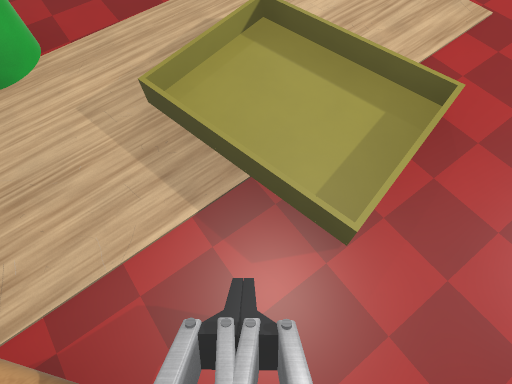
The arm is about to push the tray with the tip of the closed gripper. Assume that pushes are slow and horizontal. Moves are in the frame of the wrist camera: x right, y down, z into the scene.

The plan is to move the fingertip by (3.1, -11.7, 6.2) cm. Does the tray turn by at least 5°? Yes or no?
No

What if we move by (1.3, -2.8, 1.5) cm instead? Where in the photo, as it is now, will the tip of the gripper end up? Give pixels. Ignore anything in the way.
(267, 237)
